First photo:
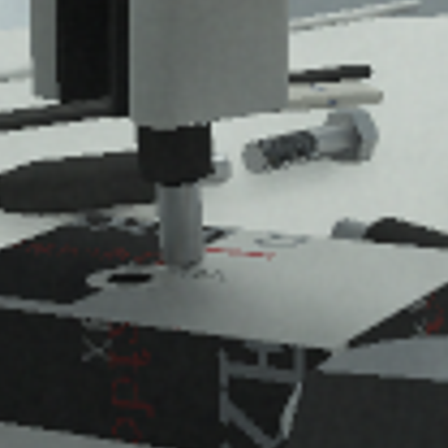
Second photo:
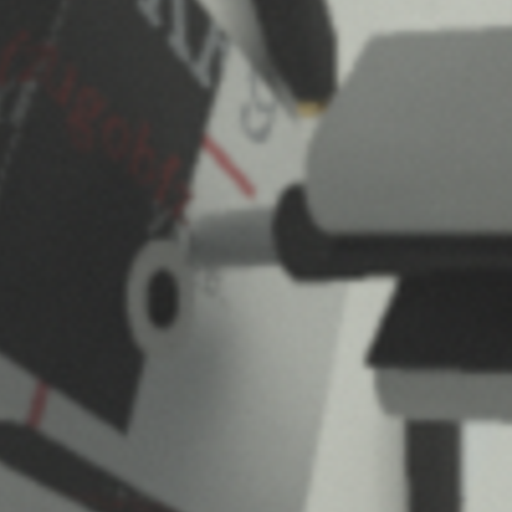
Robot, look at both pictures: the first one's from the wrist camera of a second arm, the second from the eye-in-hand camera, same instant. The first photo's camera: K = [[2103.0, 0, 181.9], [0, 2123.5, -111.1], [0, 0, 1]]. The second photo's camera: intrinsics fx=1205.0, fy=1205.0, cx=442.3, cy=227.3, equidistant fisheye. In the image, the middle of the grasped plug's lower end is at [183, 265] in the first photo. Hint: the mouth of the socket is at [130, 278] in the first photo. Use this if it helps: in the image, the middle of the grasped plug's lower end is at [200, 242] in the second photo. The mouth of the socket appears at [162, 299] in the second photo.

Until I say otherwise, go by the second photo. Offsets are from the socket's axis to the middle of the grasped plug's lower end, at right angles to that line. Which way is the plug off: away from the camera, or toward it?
away

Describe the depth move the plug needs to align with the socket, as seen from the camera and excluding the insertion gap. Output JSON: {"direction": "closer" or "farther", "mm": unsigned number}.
{"direction": "closer", "mm": 6.3}
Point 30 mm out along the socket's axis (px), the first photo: [122, 32]
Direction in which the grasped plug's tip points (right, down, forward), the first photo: [0.08, 1.00, 0.01]

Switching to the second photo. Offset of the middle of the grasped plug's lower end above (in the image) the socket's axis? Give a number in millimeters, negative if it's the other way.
5.2

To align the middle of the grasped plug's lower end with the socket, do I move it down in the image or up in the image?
Down
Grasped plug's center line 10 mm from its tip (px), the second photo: [289, 234]
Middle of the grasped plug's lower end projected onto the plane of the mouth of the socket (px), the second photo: [197, 242]

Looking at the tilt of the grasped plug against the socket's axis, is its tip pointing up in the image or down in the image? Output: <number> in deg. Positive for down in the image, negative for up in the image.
3
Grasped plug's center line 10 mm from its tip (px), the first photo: [177, 184]
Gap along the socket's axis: 0.3 mm
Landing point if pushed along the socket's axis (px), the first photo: [183, 267]
